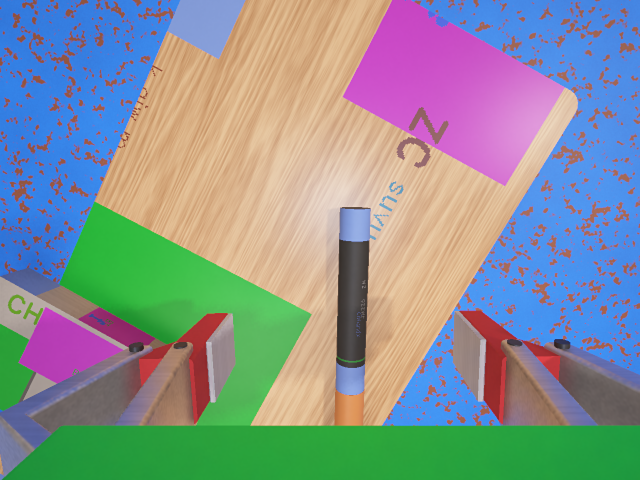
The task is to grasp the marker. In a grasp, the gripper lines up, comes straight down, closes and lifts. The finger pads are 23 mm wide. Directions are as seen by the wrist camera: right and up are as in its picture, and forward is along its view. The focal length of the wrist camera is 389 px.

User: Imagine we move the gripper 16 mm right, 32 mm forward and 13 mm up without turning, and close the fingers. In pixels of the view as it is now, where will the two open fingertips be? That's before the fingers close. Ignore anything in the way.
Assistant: [278, 298] and [462, 296]

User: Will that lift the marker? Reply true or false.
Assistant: false
